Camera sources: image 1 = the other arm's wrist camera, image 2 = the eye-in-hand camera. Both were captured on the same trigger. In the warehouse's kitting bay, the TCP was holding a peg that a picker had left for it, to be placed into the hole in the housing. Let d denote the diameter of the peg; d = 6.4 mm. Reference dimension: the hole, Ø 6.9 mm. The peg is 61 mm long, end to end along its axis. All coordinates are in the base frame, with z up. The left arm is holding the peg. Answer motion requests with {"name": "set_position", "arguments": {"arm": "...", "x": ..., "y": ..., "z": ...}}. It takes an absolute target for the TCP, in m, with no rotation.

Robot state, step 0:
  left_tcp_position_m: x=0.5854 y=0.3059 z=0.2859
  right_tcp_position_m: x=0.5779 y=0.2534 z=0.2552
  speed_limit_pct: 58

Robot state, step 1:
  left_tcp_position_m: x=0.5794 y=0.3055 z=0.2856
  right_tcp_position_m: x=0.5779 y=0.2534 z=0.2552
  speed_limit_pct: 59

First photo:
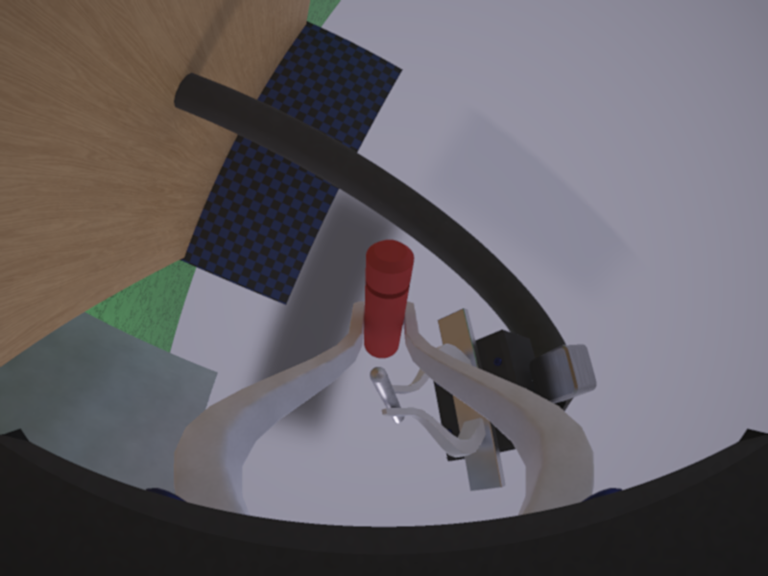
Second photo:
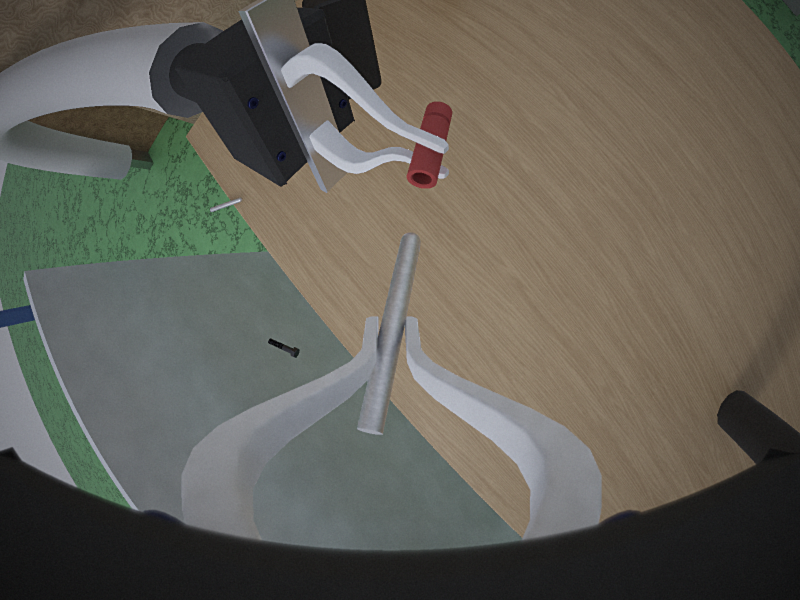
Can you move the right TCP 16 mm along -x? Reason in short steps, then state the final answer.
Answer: Now at x=0.5779 y=0.2534 z=0.2552
Move by x=-0.0160 y=0.0000 z=0.0000
x: 0.5779 - 0.0160 = 0.5619
y: 0.2534 + 0.0000 = 0.2534
z: 0.2552 + 0.0000 = 0.2552
Answer: {"name": "set_position", "arguments": {"arm": "right", "x": 0.5619, "y": 0.2534, "z": 0.2552}}
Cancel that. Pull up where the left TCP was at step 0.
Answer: x=0.5854 y=0.3059 z=0.2859
